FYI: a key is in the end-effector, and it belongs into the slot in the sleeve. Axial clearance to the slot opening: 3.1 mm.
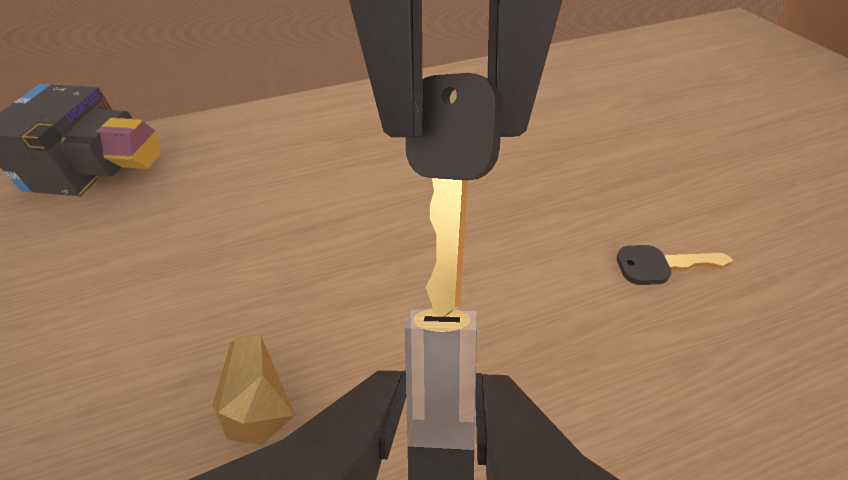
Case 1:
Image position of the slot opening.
(441, 319)

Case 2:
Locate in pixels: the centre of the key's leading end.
(441, 314)

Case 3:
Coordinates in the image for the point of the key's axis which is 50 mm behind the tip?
(452, 108)

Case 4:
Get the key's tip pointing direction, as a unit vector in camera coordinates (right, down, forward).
[-0.05, 0.98, 0.17]

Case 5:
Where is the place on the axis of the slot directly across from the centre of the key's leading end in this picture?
(441, 308)

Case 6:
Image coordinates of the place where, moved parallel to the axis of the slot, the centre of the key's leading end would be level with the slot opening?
(441, 325)

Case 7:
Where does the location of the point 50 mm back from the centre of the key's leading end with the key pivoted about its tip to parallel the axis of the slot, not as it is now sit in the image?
(441, 107)

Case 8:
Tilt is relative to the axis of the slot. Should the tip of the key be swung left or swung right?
It should be swung right.

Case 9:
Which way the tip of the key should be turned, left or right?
It should be turned to the right.

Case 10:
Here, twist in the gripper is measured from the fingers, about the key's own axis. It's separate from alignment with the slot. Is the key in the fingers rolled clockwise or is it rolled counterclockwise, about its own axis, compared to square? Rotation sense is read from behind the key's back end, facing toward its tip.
clockwise

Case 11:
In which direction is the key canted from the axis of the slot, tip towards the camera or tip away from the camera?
towards

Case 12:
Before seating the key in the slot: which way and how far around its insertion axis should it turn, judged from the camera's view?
counterclockwise 29°

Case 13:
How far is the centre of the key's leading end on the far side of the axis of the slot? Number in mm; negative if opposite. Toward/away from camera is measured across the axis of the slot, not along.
-3.7

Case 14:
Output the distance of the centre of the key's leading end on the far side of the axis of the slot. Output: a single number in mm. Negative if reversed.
-3.7
